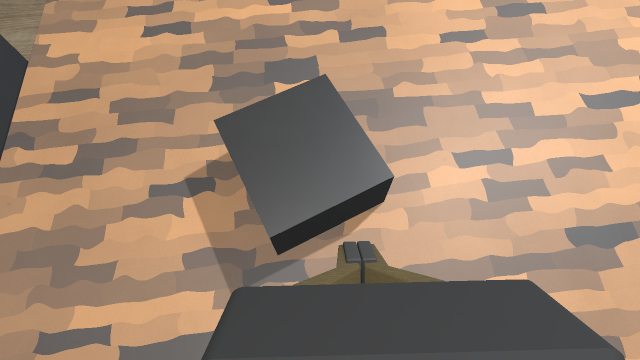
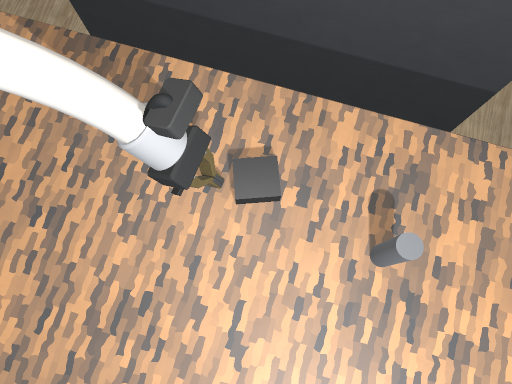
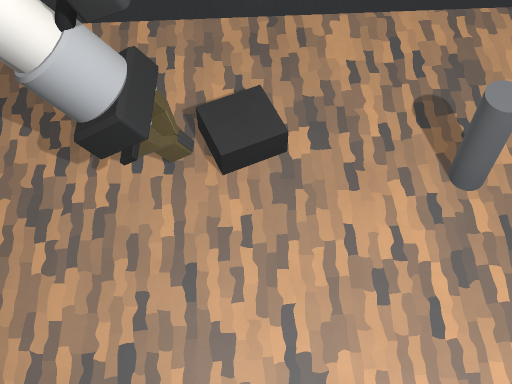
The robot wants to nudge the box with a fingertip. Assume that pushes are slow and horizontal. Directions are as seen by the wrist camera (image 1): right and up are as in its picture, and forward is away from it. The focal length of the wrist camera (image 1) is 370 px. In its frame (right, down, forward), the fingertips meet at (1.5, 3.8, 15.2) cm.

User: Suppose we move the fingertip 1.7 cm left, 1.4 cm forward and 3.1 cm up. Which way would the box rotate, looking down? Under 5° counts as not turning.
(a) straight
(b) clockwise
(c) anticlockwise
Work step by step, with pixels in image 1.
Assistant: The push goes from (356, 271) to (316, 195).
In image 1, it goes mostly up.
The center of mass is at (302, 162).
The push's line passes through the center of mass.
Pushing up, through the center of mass, slides it with almost no turn.
Answer: a

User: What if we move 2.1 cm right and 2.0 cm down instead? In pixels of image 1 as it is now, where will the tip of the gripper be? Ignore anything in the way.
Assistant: (406, 320)
